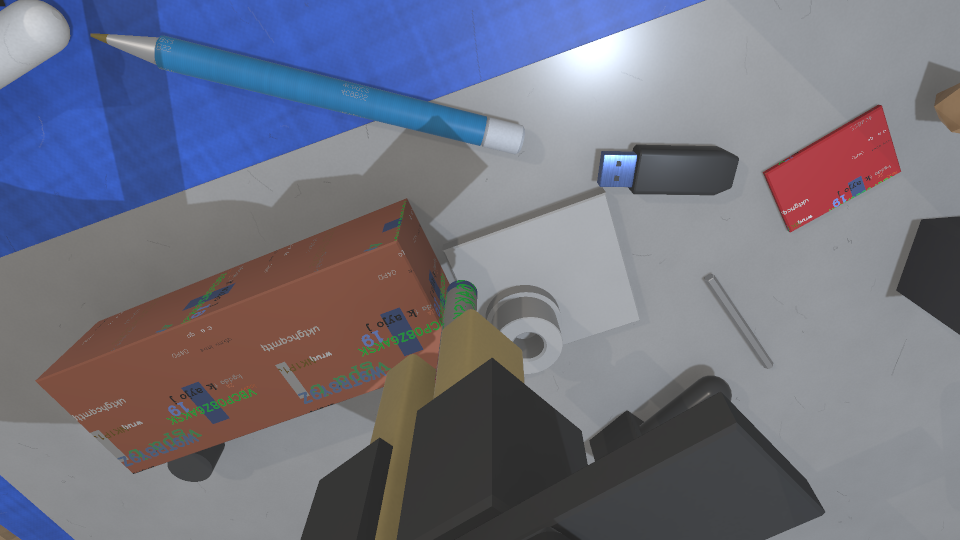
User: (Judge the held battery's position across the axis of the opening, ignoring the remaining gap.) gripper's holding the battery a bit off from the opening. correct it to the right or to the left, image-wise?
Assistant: to the right

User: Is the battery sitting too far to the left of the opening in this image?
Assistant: Yes

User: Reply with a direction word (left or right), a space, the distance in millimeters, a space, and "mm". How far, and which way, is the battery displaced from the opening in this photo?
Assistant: left 21.1 mm

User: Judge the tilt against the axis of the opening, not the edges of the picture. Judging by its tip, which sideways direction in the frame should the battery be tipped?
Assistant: Left

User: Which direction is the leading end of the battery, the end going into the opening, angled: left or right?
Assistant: right

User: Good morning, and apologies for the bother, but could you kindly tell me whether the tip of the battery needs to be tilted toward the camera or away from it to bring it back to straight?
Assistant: Away

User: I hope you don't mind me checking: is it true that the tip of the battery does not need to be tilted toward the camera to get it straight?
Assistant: Yes

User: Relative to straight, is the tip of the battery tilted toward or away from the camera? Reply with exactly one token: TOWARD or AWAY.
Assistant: TOWARD

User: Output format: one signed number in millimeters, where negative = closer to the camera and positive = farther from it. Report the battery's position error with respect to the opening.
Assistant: -29.5

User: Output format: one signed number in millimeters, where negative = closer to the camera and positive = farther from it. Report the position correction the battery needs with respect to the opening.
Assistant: 29.5
